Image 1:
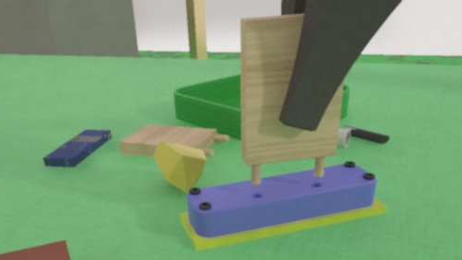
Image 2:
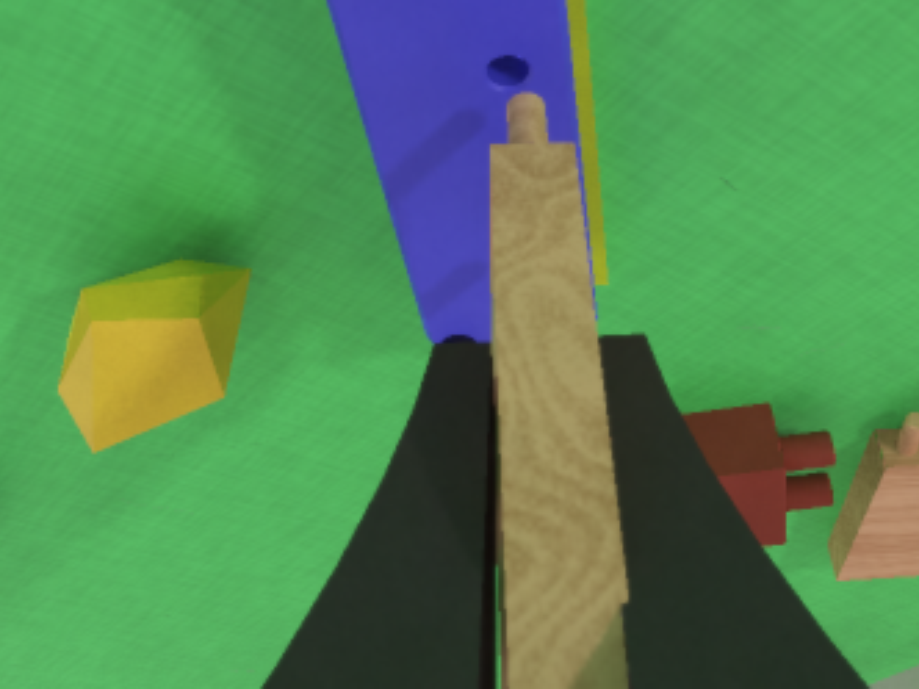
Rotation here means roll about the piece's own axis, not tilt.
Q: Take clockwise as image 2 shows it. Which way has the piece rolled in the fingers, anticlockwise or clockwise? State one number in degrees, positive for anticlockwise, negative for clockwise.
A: -3
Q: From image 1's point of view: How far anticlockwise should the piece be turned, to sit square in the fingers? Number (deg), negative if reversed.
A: 3
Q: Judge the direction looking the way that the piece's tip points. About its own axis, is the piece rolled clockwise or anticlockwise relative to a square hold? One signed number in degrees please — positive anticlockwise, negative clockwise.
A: -3
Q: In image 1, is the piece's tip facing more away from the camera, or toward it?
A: away
